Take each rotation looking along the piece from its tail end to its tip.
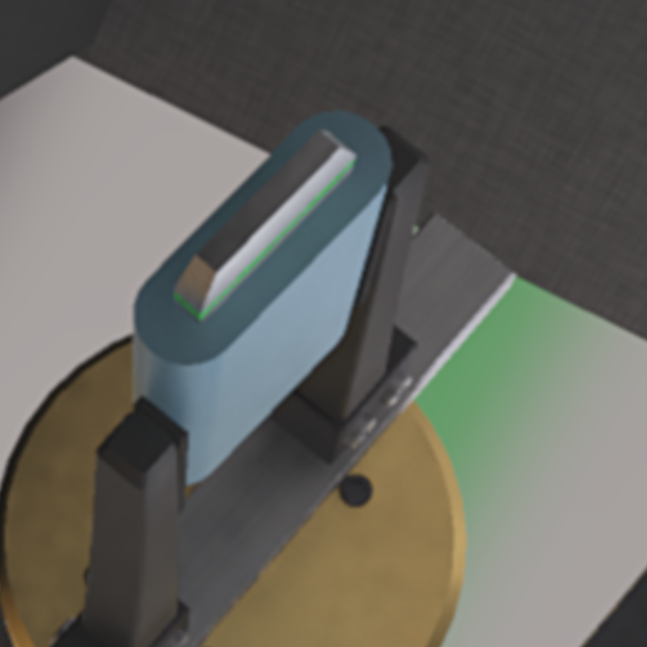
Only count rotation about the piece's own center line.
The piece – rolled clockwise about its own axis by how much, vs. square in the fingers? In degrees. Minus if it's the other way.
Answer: -3
